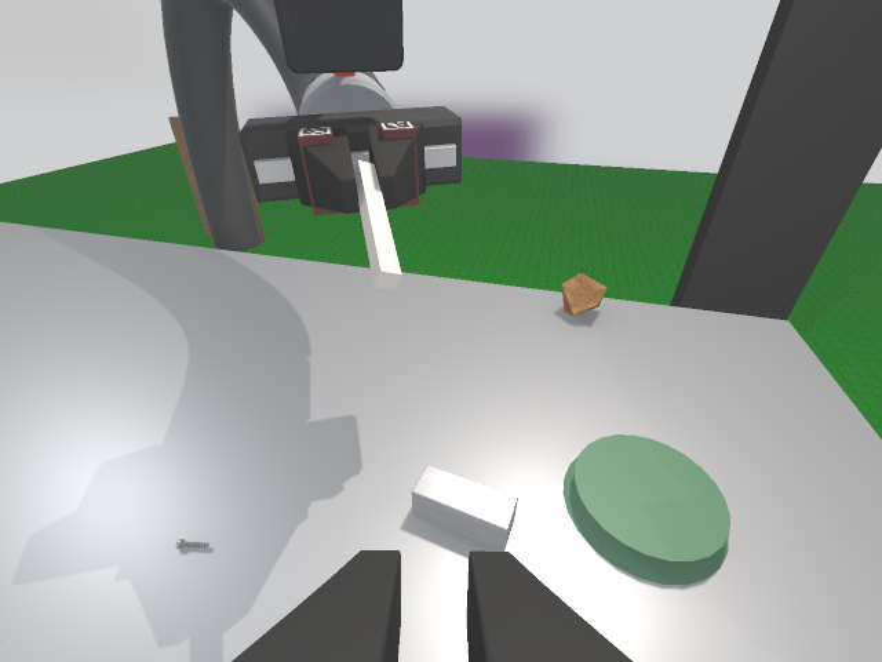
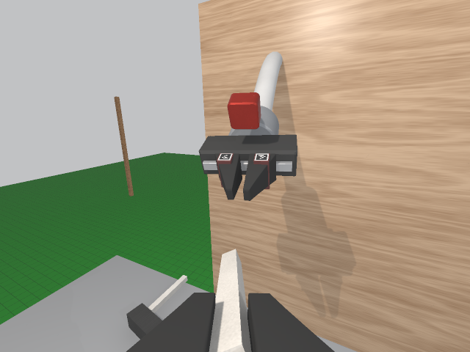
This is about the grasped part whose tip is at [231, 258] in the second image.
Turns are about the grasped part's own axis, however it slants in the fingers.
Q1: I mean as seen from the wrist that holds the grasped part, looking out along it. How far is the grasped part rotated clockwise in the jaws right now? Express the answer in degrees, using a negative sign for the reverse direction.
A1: -22

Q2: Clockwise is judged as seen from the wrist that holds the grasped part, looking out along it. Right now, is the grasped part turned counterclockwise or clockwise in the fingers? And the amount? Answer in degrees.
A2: counterclockwise, 22°

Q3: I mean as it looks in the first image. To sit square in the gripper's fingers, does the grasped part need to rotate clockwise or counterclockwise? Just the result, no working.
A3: counterclockwise
